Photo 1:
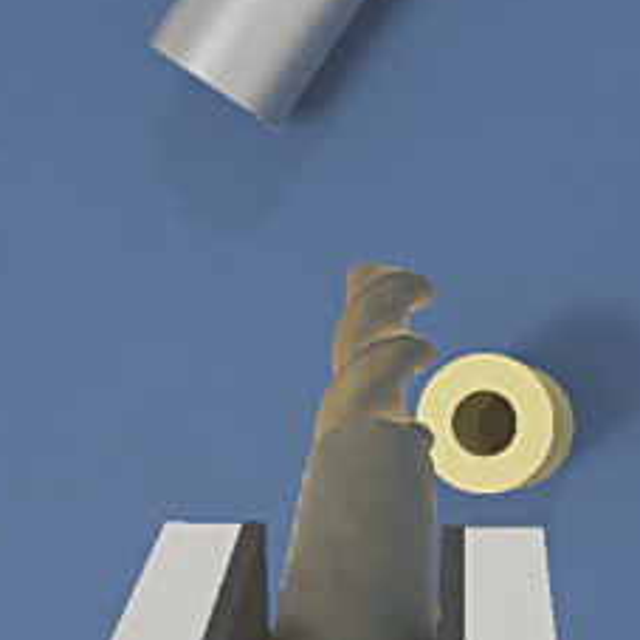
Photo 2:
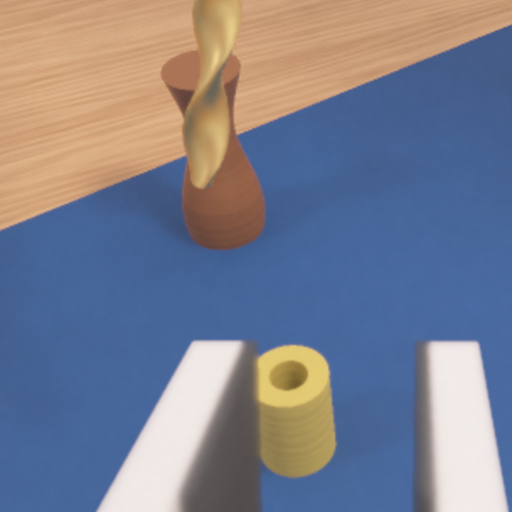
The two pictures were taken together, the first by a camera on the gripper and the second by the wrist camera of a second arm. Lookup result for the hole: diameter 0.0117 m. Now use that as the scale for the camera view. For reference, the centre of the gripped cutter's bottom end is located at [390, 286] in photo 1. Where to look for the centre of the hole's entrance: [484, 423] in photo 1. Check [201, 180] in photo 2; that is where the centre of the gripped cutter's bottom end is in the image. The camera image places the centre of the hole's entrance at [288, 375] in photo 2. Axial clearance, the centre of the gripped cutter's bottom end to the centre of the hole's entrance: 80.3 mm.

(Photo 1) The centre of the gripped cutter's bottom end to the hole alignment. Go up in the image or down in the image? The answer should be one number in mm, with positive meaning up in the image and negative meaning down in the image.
-15.6

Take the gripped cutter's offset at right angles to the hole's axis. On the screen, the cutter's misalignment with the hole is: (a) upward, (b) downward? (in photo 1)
(a) upward

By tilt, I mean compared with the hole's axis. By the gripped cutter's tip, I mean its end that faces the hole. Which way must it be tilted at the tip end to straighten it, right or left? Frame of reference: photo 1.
right

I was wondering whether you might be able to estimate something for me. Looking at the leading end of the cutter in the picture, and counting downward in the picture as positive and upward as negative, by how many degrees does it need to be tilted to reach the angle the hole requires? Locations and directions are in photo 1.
+19°
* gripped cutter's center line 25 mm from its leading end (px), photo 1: [384, 340]
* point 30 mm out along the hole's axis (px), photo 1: [454, 420]
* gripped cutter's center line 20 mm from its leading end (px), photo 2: [208, 101]
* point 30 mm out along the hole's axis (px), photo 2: [279, 303]
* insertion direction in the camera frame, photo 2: [-0.01, 0.79, 0.61]
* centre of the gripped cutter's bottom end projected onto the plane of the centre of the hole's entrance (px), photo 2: [240, 398]
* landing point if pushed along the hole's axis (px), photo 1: [488, 332]

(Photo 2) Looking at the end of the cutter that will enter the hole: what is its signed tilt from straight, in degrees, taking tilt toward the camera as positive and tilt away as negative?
17°

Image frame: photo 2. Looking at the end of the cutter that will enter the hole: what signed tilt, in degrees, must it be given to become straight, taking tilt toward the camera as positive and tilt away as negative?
-17°

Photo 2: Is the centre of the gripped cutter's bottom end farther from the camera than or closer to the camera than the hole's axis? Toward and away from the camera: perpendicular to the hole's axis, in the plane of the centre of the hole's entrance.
closer
